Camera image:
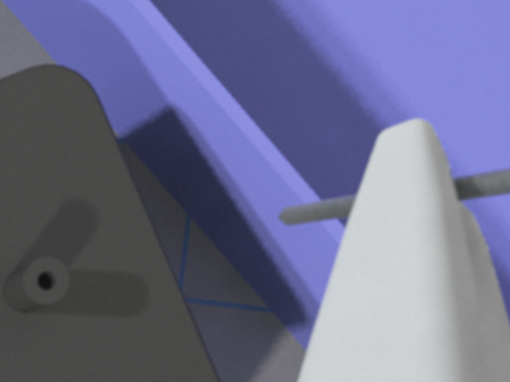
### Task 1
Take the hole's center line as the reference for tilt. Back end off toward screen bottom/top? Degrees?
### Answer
Toward screen bottom, 4.0°
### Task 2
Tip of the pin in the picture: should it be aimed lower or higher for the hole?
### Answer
lower
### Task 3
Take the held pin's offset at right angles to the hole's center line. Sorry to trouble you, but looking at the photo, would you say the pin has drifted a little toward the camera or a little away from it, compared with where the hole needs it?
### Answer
away
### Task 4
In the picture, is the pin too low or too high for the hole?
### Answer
It's too low in the picture.
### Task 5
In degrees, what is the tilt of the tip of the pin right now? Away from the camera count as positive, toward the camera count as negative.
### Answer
+3.2°
